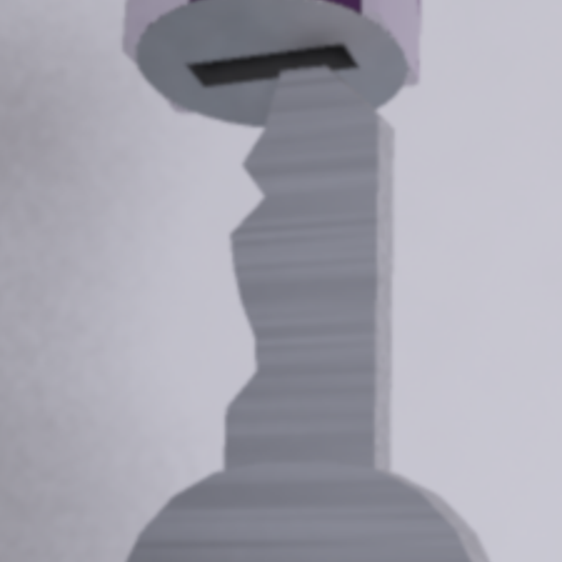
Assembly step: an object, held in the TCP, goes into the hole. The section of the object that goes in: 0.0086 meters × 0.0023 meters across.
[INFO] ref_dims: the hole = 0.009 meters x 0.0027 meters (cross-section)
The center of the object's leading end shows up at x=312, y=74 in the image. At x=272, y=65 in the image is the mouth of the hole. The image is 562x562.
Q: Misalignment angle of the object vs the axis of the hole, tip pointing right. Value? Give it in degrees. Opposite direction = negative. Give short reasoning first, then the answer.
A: Tip at x=312, y=74
20 mm back along its center line: x=306, y=448
If it were straight, that would be at x=296, y=432
The difference has a component of 12.0 px right
At about 19.53 px/mm, that's 12.0 / 19.53 = 0.6 mm
Its rear end leans asin(0.6 / 20) = 2° that way, so its tip points left
Final answer: -2
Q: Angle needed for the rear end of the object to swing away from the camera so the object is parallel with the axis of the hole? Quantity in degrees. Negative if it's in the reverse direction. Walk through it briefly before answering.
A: If it were straight, the object would be seen about 61° from end-on
It's seen about 73° from end-on
Its rear end leans 73 - 61 = 12° farther from the camera, so its tip points closer to the camera
Final answer: -12
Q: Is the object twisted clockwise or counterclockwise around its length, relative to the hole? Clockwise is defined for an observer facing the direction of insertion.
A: counterclockwise
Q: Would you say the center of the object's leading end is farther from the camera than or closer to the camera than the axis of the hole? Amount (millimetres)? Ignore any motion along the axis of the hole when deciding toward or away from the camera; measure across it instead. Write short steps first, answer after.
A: Tip at x=312, y=74, hole at x=272, y=65
Gap along the axis ≈ 0.8 mm
Pushed straight in, it lands at x=312, y=61
Its miss has a component of 5.6 px closer to the camera
Scale that way ≈ 9.22 px/mm
Offset = 5.6 / 9.22 = 0.6 mm
Final answer: closer, 0.6 mm
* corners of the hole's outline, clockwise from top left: x=184, y=63, x=343, y=42, x=359, y=67, x=204, y=87
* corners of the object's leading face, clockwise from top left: x=281, y=71, x=325, y=66, x=342, y=78, x=298, y=83
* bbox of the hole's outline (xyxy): [184, 42, 359, 87]
